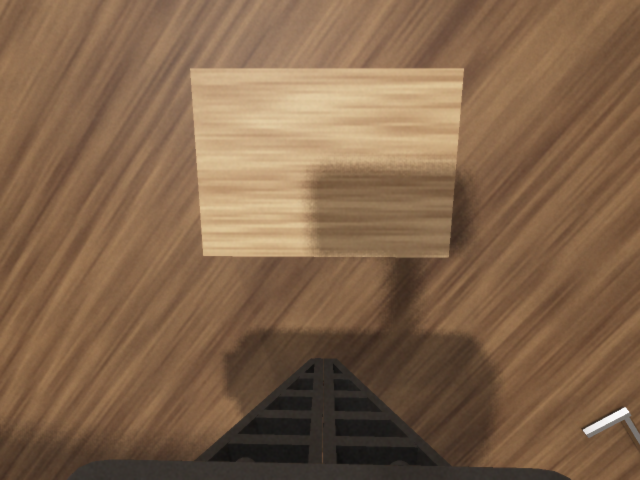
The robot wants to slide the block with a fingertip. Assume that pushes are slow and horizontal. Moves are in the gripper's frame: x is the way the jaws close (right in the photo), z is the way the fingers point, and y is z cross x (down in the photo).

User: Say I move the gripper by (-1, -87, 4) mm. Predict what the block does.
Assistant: It slides along with almost no turn.
